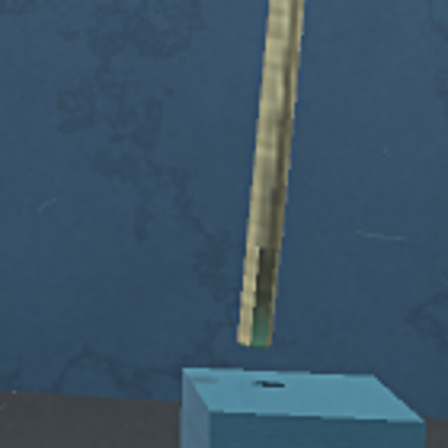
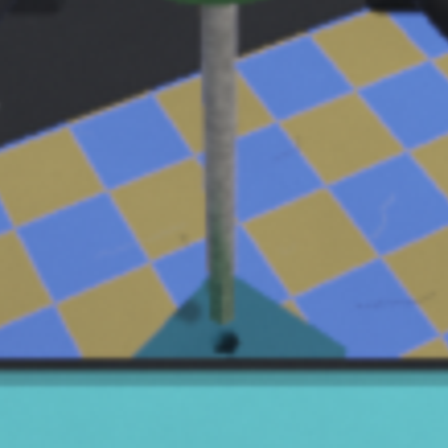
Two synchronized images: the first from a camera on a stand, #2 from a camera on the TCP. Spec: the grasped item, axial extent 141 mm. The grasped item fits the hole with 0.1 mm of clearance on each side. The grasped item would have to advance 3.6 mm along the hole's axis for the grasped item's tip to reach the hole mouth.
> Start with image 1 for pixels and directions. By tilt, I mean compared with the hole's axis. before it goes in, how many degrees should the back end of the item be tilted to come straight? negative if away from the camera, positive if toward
-6°
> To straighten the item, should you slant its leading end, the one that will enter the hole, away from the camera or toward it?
toward
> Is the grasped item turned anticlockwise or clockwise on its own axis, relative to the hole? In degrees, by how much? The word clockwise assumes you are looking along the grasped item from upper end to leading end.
Can't tell exactly from this view: probably between 31° clockwise and 5° anticlockwise. I'd look again from closer, or from another side.
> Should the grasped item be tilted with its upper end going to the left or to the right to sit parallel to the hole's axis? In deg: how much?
left, 5°
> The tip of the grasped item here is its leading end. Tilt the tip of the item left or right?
Right
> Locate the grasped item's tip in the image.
(254, 345)
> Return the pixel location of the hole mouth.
(267, 384)
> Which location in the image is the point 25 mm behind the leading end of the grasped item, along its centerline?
(278, 94)
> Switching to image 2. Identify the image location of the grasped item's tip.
(221, 313)
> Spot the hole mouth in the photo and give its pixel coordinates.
(225, 342)
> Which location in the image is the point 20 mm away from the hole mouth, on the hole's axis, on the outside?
(226, 231)
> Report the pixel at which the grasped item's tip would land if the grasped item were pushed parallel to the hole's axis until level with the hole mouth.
(221, 332)
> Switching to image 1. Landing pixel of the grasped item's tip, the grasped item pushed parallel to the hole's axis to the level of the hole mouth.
(253, 382)
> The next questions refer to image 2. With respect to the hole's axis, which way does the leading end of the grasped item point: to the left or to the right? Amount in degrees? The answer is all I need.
right, 1°
